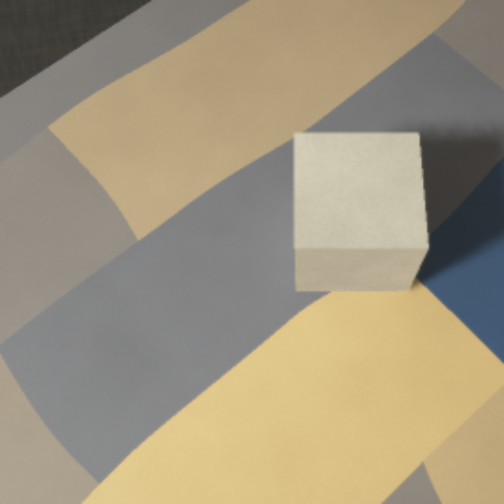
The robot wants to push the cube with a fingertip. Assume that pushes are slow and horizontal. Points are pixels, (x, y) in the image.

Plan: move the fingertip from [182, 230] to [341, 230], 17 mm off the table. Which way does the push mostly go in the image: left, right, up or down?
right

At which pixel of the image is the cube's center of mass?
[354, 216]

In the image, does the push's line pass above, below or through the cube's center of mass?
Below it

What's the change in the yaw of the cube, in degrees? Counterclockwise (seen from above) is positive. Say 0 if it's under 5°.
22
